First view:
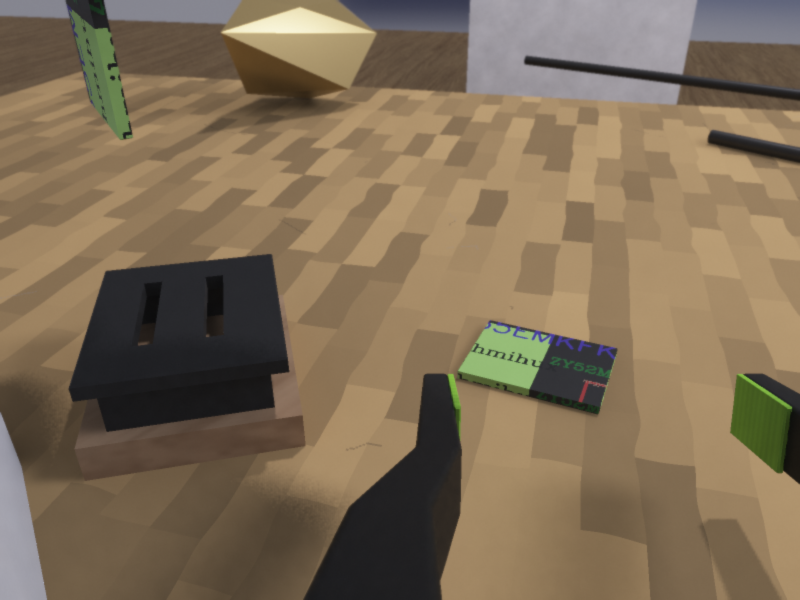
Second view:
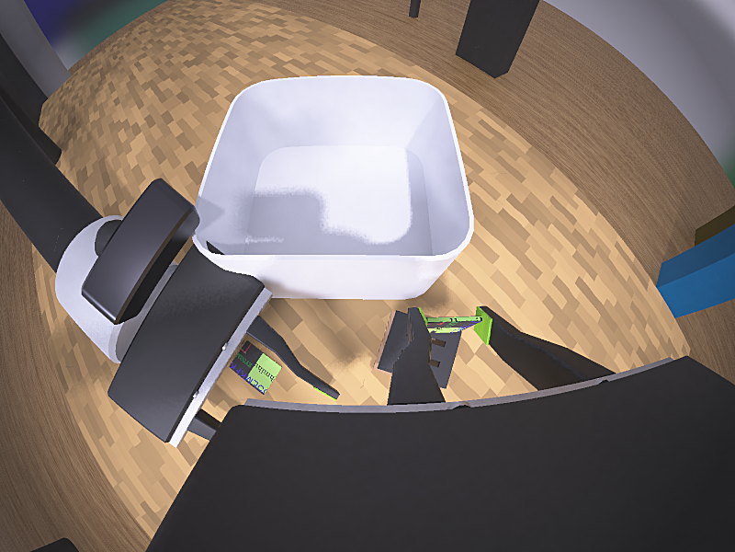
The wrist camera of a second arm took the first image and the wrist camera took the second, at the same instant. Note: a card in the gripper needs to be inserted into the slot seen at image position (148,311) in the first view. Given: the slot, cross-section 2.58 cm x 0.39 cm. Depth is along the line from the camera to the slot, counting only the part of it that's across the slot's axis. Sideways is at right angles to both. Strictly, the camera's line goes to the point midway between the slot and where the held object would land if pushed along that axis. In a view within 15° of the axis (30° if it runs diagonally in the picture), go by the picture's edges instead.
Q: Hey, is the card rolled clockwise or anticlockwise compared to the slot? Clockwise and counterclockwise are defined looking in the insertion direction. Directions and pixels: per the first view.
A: anticlockwise
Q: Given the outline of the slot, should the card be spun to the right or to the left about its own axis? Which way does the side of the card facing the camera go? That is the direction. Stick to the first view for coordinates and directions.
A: left
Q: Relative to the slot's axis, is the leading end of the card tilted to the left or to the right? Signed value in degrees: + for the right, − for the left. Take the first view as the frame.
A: 1
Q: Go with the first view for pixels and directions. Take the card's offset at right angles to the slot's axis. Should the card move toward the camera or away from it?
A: away
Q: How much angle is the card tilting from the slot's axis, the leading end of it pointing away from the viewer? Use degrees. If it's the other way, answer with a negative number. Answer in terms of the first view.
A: 2
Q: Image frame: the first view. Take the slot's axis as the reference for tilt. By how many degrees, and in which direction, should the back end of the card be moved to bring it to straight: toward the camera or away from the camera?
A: 2°, away from the camera
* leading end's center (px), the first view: (110, 119)
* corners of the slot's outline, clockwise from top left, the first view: (144, 283), (162, 281), (152, 343), (131, 346)
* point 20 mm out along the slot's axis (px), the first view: (128, 223)
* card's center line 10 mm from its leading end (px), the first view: (96, 59)
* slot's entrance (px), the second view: (426, 338)
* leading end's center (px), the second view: (435, 330)
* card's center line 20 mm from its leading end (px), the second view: (445, 324)
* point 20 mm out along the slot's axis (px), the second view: (434, 335)
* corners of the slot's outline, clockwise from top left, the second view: (408, 329), (446, 341), (444, 347), (406, 335)
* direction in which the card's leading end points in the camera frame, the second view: [0.00, 0.32, 0.95]
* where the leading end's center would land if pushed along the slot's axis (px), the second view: (417, 338)
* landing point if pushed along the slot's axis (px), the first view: (155, 323)
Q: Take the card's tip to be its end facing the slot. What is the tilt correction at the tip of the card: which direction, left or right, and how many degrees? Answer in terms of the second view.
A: Left, 2°
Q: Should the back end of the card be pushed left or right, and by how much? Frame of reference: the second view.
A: Right, 2°
